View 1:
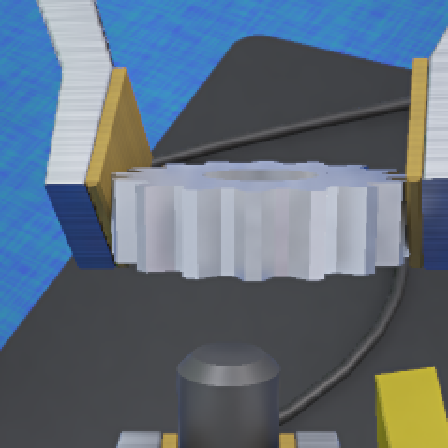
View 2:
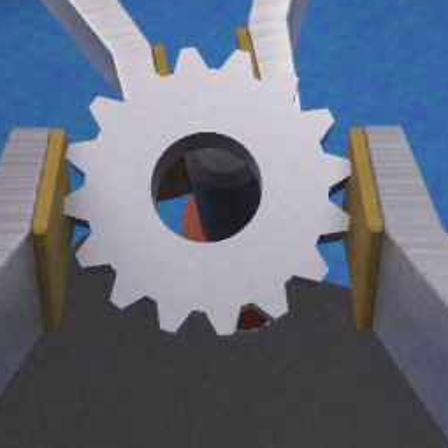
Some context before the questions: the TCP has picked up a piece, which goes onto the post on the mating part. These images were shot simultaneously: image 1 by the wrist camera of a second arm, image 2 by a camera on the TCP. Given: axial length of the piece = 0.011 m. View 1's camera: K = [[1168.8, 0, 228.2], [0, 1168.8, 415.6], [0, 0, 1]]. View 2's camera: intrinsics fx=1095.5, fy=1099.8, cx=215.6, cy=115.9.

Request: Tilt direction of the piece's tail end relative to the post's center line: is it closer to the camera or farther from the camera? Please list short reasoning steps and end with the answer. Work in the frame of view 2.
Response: Leading end at (208, 199)
10 mm back along its center line: (206, 187)
If it were straight, that would be at (205, 181)
The difference has a component of 6.4 px closer to the camera
At about 7.07 px/mm, that's 6.4 / 7.07 = 0.9 mm
Its tail end leans asin(0.9 / 10) = 5° that way, so its leading end points farther from the camera
=> closer

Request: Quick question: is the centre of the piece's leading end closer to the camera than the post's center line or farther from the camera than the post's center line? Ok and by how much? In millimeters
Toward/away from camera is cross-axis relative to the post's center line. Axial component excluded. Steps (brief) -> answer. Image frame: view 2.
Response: View 2: leading end at (208, 199), post at (224, 144)
View 1: leading end at (259, 253), post at (228, 353)
Let g be the gap along the axis, d the offset away from view 2's camera, and s the offset to the right in view 2
s ≈ -3.6 mm
In view 2 it looks -7.7 mm out along the axis: 0.3 g + 0.95 d + 0.03 s = -7.7
In view 1 it looks 13.4 mm out along the axis: 0.94 g - 0.33 d + 0.02 s = 13.4
Solving: g = 10.4 mm, d = -11.3 mm
=> closer, 11.3 mm
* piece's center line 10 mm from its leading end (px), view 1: (260, 178)
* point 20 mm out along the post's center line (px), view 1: (228, 199)
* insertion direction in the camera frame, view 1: [0.00, 0.92, 0.38]
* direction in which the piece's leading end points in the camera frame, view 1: [0.00, 0.95, 0.30]
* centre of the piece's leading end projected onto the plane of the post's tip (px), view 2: (212, 216)
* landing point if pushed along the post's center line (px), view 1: (259, 326)

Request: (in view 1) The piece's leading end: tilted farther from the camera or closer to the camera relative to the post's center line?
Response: closer

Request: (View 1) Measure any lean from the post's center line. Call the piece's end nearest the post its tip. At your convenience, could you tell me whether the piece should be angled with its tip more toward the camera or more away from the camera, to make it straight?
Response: Away
